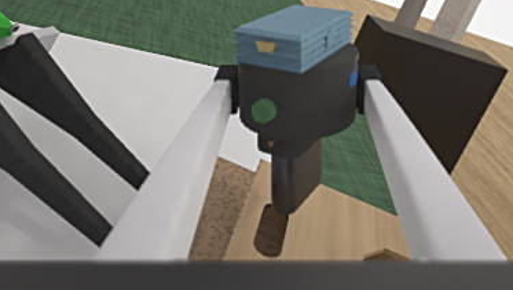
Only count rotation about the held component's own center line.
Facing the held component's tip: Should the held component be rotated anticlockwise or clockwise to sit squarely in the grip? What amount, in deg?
clockwise, 28°
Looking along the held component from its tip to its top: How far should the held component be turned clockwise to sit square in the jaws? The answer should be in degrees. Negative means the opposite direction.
28
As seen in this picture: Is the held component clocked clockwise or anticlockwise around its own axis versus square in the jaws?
clockwise
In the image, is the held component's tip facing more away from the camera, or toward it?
away
